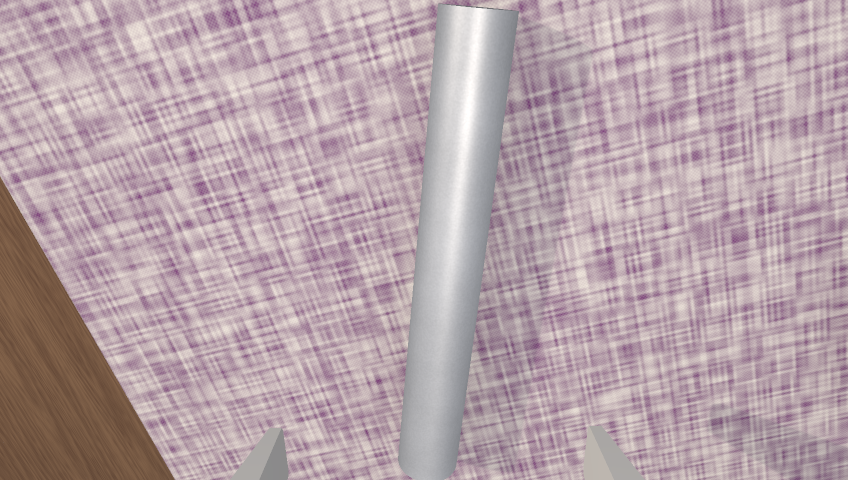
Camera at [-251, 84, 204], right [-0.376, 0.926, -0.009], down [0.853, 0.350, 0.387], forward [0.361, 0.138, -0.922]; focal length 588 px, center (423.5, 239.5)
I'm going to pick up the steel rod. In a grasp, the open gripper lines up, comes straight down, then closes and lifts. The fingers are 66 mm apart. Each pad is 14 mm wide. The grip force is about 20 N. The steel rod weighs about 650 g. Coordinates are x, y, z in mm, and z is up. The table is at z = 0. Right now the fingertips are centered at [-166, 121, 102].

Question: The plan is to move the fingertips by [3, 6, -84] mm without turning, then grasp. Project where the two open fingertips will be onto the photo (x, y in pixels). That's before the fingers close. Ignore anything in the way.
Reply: [353, 293] and [539, 292]

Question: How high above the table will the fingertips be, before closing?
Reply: 19 mm

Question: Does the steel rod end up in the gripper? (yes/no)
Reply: no
